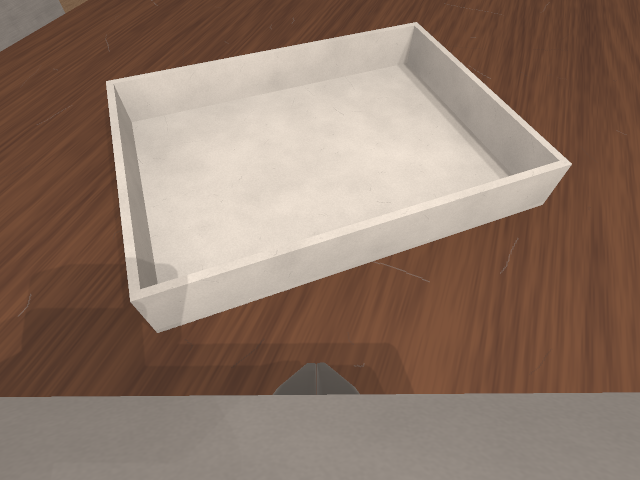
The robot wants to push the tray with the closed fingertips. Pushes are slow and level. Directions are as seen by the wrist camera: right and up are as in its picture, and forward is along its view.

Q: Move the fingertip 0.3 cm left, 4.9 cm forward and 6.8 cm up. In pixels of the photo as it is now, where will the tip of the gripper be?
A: [311, 202]

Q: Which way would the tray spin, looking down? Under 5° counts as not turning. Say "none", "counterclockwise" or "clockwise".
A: none
